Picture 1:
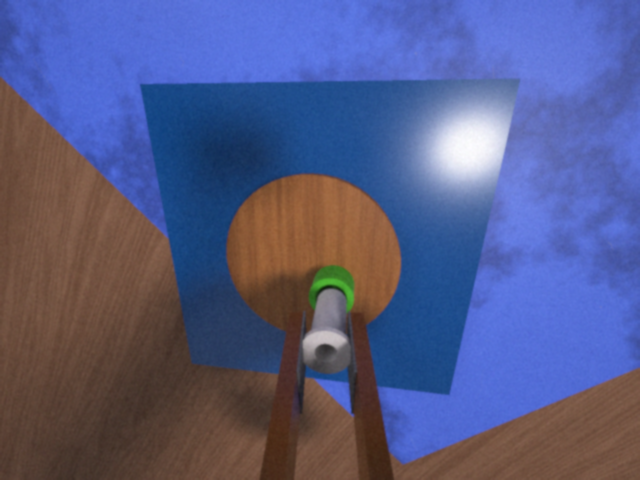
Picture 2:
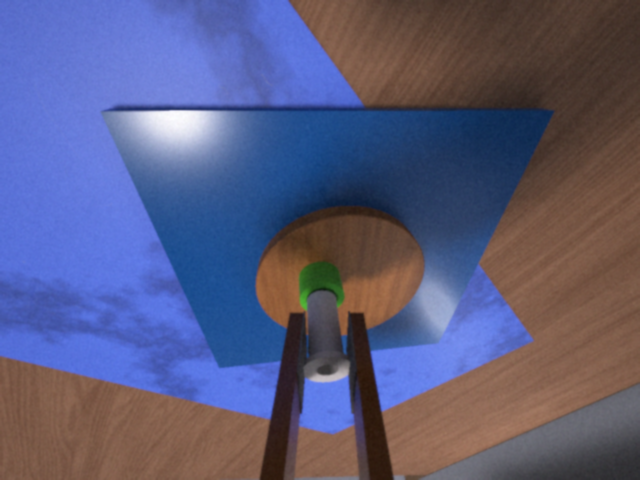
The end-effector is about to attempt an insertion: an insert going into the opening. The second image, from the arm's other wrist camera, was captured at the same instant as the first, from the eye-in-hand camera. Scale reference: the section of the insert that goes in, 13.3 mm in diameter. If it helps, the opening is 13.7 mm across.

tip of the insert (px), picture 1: [331, 301]
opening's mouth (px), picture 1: [331, 298]
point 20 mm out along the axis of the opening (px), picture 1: [325, 327]
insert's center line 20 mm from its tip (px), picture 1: [328, 331]
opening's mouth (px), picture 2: [322, 299]
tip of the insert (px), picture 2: [321, 300]
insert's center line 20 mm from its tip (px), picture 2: [325, 341]
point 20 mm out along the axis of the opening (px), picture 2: [328, 338]
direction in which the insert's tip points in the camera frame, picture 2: [-0.08, -0.58, 0.81]
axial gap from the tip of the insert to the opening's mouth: 1.5 mm
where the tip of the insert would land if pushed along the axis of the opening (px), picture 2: [321, 298]
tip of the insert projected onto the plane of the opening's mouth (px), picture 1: [332, 300]
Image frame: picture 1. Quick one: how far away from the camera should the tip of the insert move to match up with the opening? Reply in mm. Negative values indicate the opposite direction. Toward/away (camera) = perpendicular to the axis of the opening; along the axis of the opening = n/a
-0.6
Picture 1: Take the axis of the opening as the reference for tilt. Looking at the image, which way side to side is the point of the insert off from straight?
Left
